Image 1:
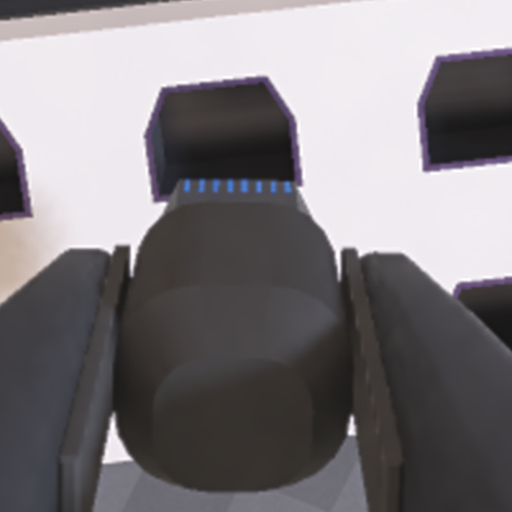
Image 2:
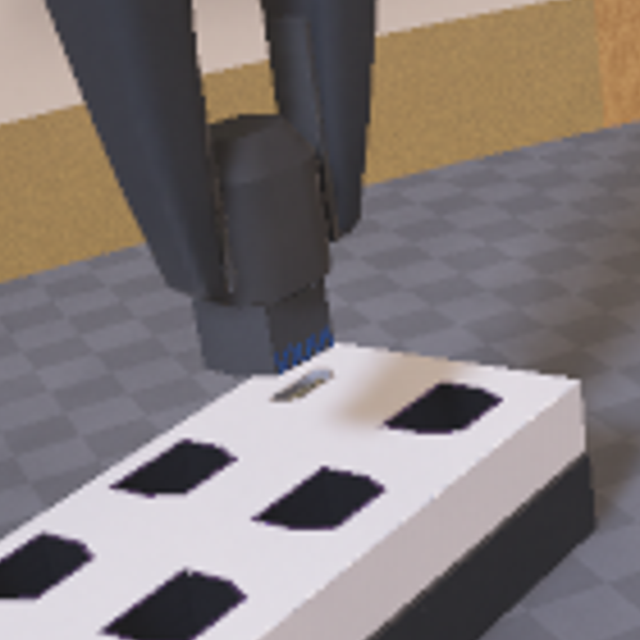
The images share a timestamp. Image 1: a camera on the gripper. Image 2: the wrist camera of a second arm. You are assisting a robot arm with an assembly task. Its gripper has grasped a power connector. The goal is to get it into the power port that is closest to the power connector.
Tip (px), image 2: [275, 354]
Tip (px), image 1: [236, 238]
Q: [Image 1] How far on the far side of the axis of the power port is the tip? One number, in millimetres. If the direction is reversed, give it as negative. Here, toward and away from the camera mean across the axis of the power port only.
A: 2.9
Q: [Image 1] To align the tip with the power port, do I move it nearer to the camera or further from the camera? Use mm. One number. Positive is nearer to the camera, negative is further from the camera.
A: 2.9
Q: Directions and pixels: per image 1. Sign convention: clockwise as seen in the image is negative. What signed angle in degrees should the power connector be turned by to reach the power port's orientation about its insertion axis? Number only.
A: 8
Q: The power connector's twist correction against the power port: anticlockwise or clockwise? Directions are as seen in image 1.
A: The twist correction is anticlockwise.
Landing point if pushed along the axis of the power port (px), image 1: [239, 159]
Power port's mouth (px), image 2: [324, 500]
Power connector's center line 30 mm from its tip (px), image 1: [233, 369]
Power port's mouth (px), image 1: [221, 138]
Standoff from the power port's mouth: 27.7 mm
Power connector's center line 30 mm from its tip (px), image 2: [246, 182]
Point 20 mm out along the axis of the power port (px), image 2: [306, 394]
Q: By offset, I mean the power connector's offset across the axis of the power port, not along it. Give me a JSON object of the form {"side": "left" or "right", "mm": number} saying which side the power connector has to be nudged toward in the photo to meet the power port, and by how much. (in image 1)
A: {"side": "left", "mm": 2.7}
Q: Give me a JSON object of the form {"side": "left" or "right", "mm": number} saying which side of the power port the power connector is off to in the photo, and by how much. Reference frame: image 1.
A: {"side": "right", "mm": 2.7}
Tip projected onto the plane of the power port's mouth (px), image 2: [301, 503]
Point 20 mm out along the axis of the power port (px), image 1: [216, 190]
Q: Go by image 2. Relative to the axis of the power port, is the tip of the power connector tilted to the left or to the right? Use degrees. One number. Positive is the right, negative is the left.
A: 0
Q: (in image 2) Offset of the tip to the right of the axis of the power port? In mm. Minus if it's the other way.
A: -3.9
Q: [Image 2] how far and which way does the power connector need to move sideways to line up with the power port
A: 3.9 mm right
